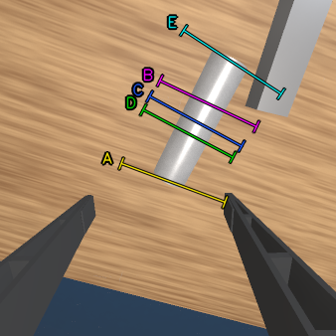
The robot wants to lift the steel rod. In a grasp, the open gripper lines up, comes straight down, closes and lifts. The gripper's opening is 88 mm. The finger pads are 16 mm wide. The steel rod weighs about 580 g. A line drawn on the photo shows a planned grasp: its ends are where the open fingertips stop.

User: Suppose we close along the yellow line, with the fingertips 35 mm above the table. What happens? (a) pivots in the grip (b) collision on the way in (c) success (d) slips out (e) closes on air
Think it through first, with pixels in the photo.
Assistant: Open fingertips: (121, 163) and (225, 202)
Way in: clear.
Between the pads: nothing. They close 5 mm short of it.
Answer: e
